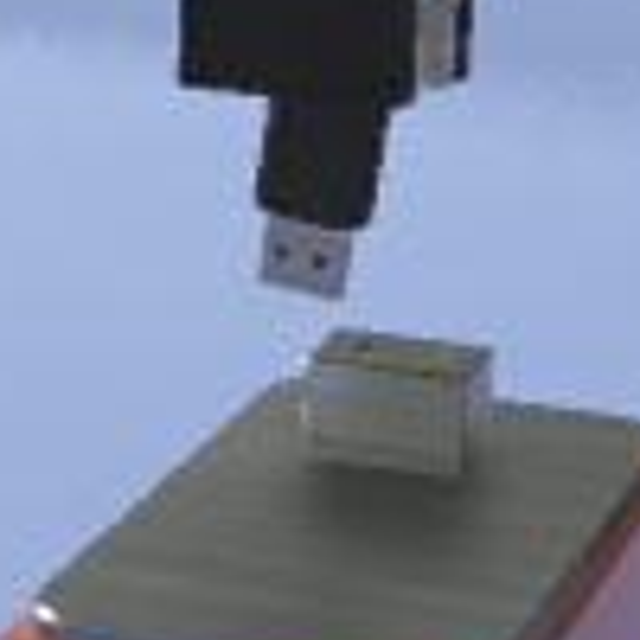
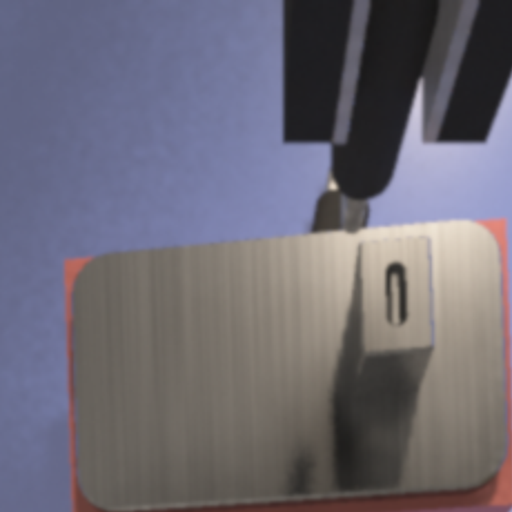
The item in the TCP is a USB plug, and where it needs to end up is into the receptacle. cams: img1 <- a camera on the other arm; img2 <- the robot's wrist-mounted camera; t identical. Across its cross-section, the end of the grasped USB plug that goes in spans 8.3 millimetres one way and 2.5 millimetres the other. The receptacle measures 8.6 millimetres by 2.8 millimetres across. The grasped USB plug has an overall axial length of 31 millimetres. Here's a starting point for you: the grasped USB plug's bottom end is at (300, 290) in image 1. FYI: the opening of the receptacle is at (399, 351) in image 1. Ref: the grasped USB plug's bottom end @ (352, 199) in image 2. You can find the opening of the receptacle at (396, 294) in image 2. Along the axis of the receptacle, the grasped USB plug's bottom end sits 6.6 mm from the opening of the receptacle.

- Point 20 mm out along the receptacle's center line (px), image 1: (406, 135)
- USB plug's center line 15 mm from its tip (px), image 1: (326, 126)
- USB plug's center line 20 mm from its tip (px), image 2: (386, 38)
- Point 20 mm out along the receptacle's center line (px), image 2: (428, 150)
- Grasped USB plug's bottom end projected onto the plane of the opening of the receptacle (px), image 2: (347, 243)
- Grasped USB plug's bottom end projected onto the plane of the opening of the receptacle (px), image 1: (298, 361)
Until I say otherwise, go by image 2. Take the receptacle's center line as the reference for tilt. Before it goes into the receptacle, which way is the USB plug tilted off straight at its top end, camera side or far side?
Camera side
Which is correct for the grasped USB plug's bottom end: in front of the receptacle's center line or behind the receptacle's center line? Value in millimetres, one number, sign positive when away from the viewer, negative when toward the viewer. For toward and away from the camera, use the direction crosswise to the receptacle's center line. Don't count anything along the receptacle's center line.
6.0
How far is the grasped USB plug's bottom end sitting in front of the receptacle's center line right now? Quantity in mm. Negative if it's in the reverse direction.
-6.0
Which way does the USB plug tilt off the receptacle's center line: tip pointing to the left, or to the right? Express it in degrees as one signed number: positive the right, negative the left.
-4.7
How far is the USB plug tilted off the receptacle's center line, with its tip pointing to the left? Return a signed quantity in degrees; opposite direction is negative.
4.7
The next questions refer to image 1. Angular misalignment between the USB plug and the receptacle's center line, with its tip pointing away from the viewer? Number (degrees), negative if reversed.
-1.2
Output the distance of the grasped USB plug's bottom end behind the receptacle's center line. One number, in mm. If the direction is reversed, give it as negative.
-3.6
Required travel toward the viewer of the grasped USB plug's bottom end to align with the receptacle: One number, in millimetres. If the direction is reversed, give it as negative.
-3.6
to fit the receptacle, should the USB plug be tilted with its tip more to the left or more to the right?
right
